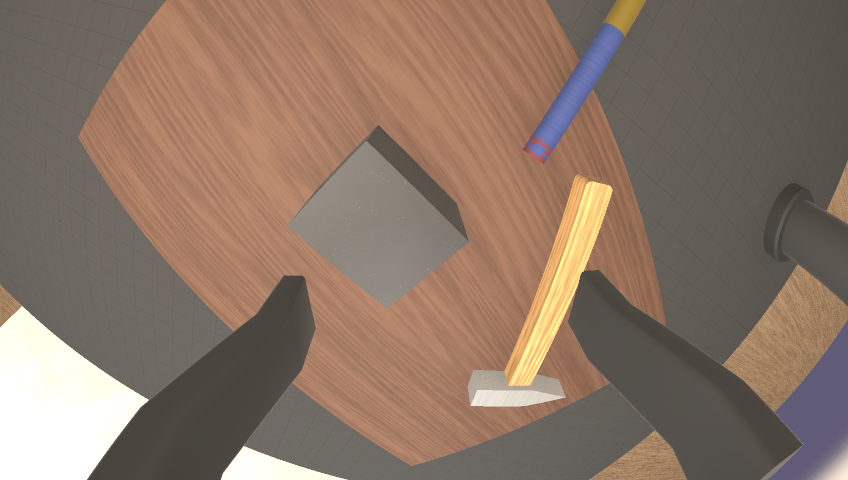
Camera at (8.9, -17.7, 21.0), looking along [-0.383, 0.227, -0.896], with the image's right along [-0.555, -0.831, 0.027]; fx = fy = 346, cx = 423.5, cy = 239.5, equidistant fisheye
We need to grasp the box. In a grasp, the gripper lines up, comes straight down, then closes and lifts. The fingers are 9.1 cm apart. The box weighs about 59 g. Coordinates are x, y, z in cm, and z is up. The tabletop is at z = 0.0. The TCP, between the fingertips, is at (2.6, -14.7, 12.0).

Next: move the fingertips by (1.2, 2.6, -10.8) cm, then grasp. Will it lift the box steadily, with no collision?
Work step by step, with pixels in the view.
Open fingertips: (313, 206) and (459, 203)
Their height above the table: 1.2 cm
Way in: a finger hits the box at (290, 227).
Answer: No

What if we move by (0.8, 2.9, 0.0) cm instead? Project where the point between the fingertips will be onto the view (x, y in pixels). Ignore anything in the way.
(362, 327)

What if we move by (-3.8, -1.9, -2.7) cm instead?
(522, 303)
